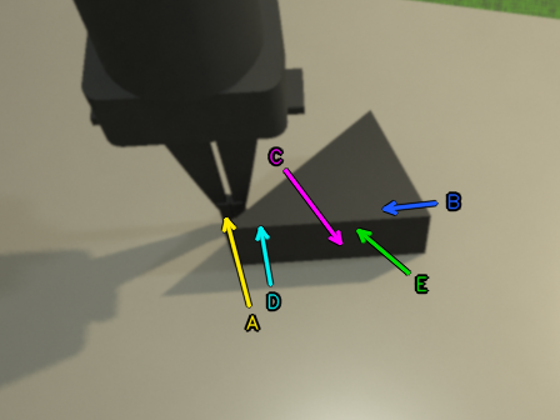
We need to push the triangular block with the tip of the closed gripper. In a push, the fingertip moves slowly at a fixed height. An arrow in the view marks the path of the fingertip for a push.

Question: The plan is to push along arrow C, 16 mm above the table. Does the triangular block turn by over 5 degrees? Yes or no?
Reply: Yes

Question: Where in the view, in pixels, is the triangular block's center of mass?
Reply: [343, 203]

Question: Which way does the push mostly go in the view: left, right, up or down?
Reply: down

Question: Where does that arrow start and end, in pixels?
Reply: From [285, 170] to [340, 243]
